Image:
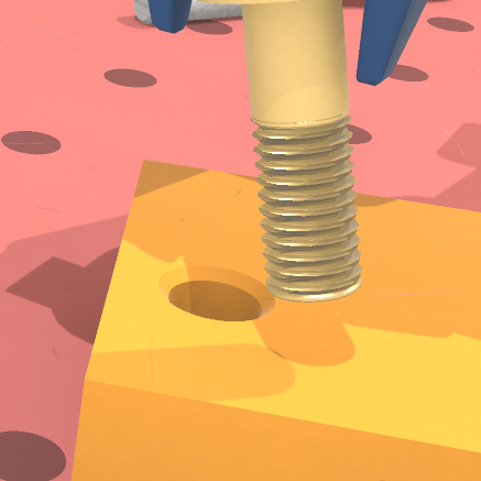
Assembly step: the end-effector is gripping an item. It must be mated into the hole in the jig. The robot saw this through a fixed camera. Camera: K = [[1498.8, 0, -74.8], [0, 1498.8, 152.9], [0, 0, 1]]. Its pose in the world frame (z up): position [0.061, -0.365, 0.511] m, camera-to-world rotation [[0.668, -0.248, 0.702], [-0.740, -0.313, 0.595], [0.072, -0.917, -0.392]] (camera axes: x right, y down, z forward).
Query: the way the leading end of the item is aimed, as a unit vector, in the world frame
[0.01, -0.27, -0.96]

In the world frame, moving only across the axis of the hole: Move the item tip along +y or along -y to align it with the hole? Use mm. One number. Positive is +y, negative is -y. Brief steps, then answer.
Move right ≈ -12.1 mm, along [0.43, -0.90, 0.00]
Move to the far side ≈ 12.9 mm, along [0.90, 0.43, 0.00]
y: -12.1 × -0.9 + 12.9 × 0.43 = 16.4 mm
Answer: 16.4

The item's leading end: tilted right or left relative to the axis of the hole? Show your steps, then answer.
Leading end at [314, 287]
30 mm back along its center line: [295, 51]
If it were straight, that would be at [358, 60]
The difference has a component of 63.9 px left
At about 8.71 px/mm, that's 63.9 / 8.71 = 7.3 mm
Its back end leans asin(7.3 / 30) = 14° that way, so its leading end points right
Answer: Right

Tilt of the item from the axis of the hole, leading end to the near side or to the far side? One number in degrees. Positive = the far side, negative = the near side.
-6

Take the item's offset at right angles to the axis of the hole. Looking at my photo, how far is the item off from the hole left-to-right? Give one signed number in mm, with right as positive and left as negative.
+12.1 mm

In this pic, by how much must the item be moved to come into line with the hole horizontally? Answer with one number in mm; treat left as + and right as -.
+12.1 mm

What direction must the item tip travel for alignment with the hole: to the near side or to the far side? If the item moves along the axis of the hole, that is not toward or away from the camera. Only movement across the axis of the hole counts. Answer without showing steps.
Far side

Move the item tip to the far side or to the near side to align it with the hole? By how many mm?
12.9 mm to the far side

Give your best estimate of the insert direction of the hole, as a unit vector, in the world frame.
[0.00, 0.00, -1.00]
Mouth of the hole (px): [216, 292]
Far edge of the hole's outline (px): [221, 272]
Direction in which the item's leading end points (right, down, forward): [0.13, 0.96, 0.23]
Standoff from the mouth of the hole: 9.9 mm
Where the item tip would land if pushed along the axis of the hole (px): [300, 355]
